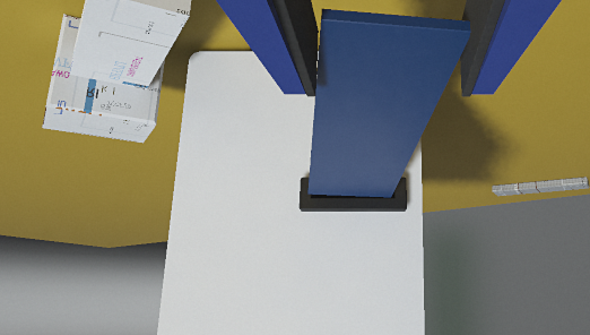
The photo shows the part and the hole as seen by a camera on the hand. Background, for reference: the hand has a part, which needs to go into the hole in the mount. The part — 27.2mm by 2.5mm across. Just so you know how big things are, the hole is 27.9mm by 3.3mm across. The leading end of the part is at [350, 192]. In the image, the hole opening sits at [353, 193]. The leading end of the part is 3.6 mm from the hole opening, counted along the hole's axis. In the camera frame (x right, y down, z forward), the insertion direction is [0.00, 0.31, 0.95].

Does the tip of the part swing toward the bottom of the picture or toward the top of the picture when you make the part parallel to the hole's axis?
up

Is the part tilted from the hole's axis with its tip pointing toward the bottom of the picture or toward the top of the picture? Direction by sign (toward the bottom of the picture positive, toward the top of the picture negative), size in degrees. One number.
6

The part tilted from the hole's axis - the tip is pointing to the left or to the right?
left

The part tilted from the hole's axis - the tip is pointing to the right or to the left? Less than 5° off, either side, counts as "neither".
left

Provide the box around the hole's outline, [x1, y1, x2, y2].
[310, 188, 395, 198]

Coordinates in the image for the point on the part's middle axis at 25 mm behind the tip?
[357, 164]

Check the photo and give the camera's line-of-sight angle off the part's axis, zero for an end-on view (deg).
19

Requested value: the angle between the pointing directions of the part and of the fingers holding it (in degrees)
11

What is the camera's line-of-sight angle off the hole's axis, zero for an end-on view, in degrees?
13

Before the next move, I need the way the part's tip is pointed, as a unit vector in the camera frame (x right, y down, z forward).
[-0.15, 0.41, 0.90]

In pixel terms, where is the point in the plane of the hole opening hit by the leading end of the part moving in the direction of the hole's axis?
[350, 194]

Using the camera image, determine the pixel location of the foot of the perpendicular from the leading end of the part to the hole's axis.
[352, 190]

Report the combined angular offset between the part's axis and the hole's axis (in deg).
11
